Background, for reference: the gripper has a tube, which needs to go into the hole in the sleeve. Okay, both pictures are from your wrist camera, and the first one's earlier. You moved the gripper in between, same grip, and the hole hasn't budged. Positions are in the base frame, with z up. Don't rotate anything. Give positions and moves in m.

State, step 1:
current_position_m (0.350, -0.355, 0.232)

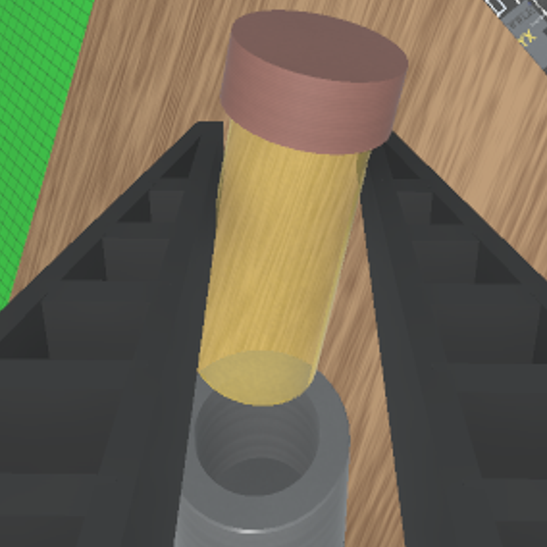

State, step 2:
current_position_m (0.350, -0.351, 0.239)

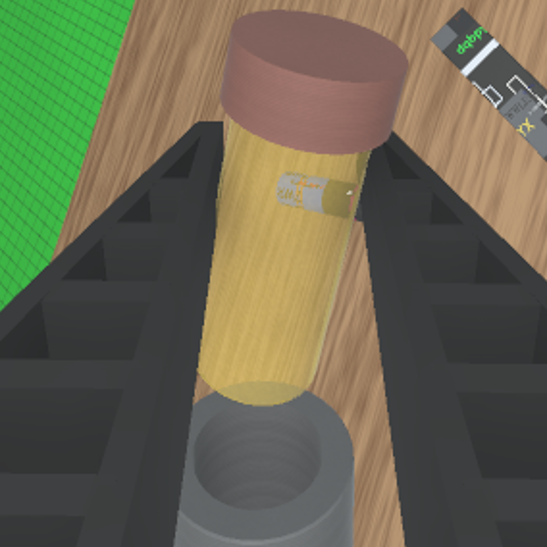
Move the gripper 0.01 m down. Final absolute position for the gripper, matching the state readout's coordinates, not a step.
(0.350, -0.351, 0.229)
